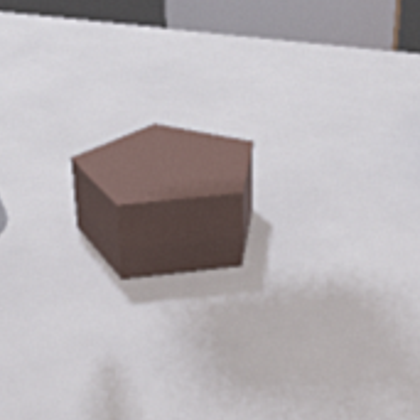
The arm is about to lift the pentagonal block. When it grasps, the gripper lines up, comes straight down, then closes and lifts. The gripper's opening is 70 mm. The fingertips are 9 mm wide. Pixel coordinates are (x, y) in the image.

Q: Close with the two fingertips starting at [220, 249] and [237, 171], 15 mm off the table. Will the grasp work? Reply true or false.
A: true
